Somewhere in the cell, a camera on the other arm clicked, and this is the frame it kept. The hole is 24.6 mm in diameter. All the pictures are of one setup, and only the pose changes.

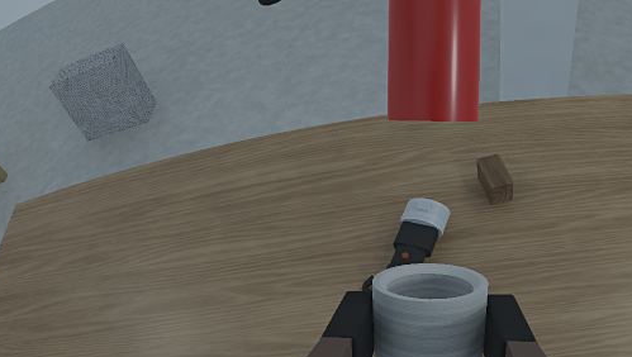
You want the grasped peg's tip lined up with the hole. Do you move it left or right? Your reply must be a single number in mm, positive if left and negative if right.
0
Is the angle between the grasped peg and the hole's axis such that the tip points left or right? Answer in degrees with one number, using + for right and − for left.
0.0
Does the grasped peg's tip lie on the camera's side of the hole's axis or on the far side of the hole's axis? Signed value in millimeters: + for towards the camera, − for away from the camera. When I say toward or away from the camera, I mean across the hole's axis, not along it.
0
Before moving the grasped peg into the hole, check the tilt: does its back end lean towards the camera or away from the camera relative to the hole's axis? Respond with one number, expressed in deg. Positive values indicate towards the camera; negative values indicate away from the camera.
0.0
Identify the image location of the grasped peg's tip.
[433, 120]
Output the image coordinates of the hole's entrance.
[430, 280]
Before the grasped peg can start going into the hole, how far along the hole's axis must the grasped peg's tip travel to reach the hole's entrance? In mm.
44 mm

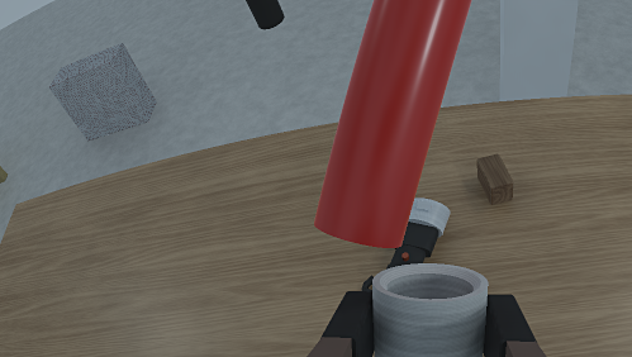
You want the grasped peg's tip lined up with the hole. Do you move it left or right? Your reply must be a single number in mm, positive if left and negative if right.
-20
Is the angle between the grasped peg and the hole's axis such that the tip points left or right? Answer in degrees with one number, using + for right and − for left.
-15.0
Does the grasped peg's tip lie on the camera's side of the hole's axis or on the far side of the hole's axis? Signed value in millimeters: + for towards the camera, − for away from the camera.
6
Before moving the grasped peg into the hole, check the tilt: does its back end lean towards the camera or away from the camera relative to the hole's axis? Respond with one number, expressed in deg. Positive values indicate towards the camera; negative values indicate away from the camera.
-3.2
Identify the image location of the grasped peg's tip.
[357, 233]
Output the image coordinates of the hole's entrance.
[430, 280]
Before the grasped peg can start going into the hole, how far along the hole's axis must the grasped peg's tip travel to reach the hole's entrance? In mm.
15 mm

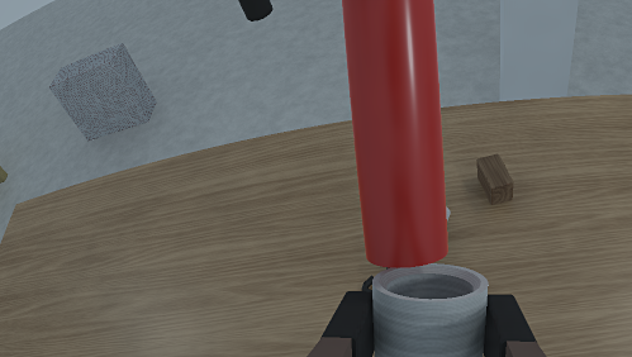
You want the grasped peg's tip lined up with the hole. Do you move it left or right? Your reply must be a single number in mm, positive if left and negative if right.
-7
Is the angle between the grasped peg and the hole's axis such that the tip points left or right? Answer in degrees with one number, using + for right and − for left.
4.4
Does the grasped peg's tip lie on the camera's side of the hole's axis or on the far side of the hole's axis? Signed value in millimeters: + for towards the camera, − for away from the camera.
-6
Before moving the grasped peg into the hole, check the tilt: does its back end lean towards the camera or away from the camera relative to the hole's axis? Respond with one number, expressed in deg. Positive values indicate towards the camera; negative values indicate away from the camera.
3.6
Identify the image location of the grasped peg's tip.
[407, 252]
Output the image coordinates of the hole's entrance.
[430, 280]
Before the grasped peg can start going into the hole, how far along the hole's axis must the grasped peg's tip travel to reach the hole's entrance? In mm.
6 mm

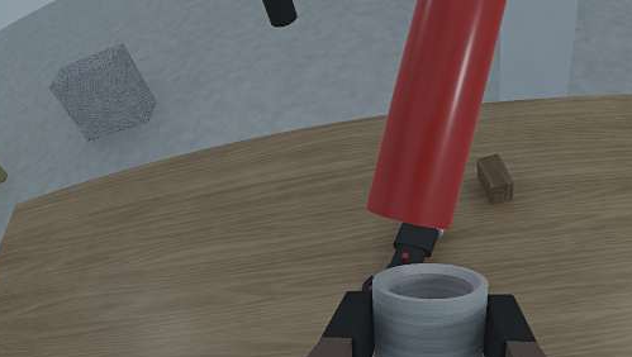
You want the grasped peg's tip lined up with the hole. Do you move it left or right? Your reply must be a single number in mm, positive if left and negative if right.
-6
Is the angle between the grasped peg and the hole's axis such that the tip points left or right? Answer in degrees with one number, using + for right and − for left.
-12.7
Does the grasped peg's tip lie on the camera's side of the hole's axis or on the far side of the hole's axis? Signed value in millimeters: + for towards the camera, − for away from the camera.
-1
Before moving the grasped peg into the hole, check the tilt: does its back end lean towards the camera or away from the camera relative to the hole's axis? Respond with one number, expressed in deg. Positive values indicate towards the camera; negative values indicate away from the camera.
-5.9
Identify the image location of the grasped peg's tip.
[408, 217]
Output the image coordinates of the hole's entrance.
[430, 280]
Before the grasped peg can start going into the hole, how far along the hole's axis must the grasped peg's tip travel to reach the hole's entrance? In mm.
18 mm

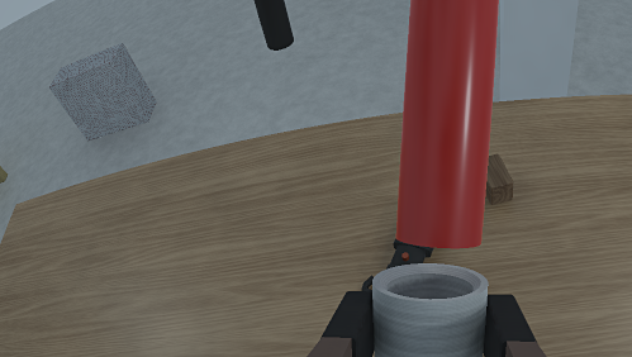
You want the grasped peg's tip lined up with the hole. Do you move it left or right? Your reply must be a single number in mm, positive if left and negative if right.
2
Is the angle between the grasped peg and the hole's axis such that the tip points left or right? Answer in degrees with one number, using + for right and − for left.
-2.7
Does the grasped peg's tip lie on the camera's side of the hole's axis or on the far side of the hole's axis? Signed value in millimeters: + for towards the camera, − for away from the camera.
-1
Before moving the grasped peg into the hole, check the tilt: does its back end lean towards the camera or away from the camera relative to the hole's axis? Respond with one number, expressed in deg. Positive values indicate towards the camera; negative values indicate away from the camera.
-4.6
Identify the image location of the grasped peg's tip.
[438, 239]
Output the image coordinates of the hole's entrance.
[430, 280]
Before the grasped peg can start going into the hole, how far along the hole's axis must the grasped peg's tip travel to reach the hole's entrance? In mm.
12 mm

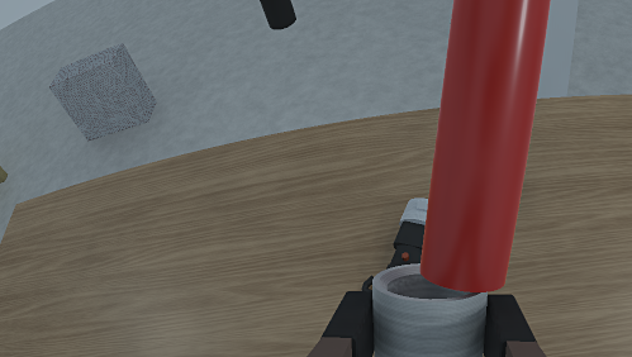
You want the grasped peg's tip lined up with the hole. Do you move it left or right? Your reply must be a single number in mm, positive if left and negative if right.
9
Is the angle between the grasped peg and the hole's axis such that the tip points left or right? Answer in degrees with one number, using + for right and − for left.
-6.1
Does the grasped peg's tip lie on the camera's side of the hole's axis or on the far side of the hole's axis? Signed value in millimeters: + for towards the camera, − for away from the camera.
3
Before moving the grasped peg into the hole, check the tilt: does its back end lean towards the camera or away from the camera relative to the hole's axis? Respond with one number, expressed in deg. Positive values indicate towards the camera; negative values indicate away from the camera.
1.9
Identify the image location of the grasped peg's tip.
[462, 275]
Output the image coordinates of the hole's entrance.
[430, 280]
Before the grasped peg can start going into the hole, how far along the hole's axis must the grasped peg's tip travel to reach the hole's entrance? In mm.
3 mm

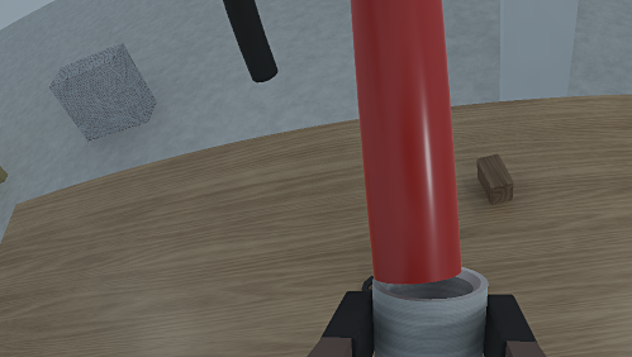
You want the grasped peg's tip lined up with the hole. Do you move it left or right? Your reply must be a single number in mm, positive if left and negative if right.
-3
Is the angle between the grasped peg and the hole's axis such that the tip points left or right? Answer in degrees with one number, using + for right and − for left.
5.1
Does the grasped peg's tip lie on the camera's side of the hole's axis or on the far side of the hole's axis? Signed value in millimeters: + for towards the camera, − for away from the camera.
6
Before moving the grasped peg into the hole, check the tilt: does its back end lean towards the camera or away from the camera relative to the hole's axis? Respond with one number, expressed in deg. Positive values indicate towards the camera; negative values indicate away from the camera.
-5.5
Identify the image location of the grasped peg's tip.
[417, 273]
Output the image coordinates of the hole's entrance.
[430, 280]
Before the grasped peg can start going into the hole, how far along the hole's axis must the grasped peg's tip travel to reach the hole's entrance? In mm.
4 mm

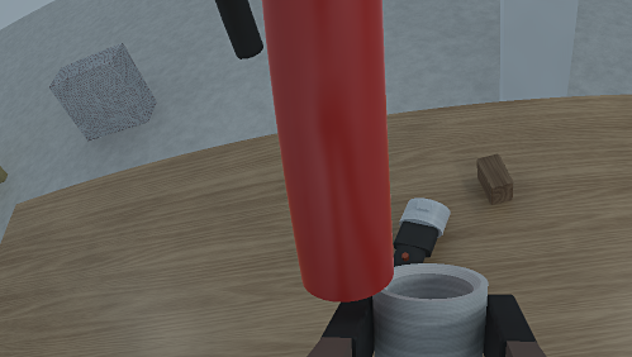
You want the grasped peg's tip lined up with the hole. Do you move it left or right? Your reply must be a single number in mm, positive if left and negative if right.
-22
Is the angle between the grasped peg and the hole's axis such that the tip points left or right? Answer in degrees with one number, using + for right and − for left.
2.3
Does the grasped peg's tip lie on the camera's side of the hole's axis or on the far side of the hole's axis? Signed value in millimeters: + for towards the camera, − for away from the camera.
12
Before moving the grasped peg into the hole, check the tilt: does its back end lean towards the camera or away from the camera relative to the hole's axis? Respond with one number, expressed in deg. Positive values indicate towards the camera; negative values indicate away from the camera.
16.9
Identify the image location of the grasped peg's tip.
[347, 272]
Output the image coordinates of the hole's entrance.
[430, 280]
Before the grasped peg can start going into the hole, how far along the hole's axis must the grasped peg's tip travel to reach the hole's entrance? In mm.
6 mm
